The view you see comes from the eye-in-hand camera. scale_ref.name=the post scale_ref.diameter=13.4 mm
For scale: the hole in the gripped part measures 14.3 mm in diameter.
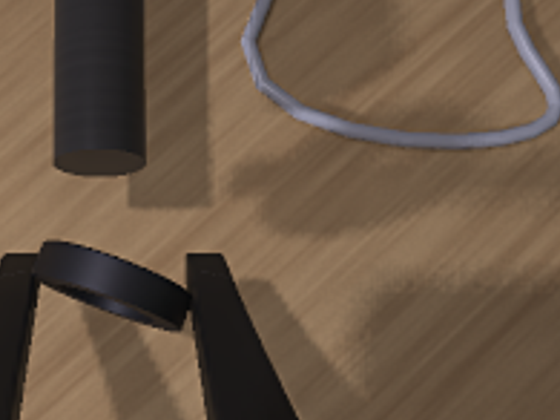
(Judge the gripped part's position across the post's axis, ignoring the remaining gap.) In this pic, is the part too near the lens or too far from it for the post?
Too near
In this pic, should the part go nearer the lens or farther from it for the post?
Farther
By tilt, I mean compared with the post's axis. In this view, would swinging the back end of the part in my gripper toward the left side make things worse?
Yes
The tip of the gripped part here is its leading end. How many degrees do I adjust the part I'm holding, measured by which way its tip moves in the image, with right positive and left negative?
-20.5°
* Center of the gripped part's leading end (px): [118, 270]
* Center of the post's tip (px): [99, 163]
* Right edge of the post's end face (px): [146, 163]
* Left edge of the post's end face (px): [52, 163]
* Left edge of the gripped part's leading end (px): [43, 242]
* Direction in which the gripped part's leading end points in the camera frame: [0.35, -0.93, 0.12]
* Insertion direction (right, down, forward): [0.00, -0.99, 0.15]
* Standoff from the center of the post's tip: 15.8 mm
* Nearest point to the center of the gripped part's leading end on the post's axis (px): [99, 273]
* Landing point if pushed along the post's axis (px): [117, 158]
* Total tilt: 20.6°
